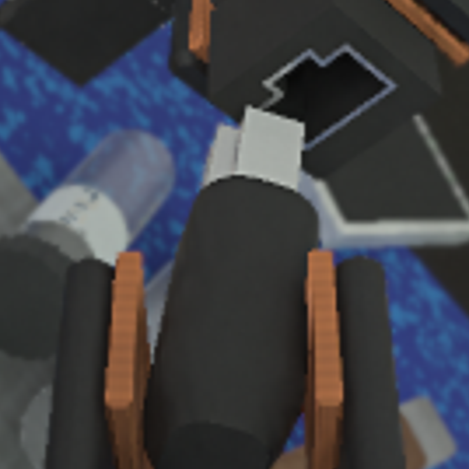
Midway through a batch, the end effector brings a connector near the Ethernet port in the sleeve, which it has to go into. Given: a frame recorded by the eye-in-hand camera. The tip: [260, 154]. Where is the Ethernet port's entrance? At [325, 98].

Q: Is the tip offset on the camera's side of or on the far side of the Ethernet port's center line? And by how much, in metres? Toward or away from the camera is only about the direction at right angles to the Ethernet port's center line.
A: Far side, 0.006 m
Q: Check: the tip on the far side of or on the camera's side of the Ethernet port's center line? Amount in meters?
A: Far side, 0.006 m
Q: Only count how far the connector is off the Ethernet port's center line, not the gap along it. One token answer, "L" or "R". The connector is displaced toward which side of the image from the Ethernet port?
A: L
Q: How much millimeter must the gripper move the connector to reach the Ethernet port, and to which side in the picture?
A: 8 mm to the right
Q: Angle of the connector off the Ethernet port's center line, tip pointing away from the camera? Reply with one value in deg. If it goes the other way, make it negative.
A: 7.4
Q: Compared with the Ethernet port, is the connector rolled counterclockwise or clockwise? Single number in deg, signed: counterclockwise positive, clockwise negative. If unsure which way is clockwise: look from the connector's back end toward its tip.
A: 29.3
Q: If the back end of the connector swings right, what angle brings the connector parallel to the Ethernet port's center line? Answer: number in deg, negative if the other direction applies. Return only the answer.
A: 5.8
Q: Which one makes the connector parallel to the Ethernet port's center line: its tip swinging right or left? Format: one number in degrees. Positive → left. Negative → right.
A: 5.8
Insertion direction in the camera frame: [-0.03, -0.56, 0.83]
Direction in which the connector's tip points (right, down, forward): [0.07, -0.45, 0.89]
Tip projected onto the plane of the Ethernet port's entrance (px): [260, 139]
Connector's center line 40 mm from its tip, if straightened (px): [268, 452]
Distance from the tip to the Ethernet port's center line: 0.009 m
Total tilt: 9.4°
